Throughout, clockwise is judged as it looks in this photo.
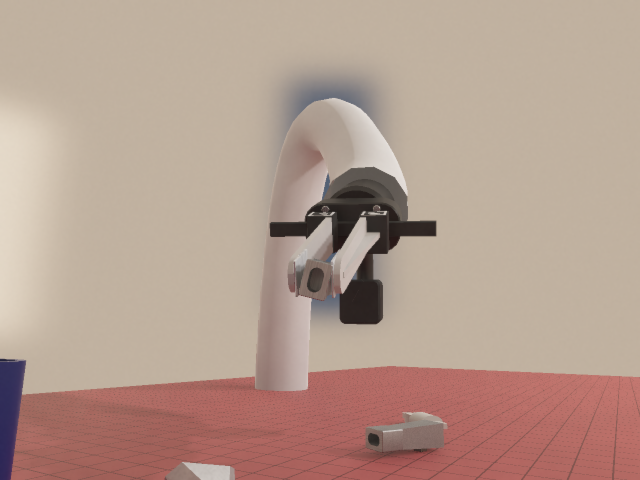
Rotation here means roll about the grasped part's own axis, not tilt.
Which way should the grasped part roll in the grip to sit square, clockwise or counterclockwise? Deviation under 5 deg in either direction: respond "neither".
Counterclockwise
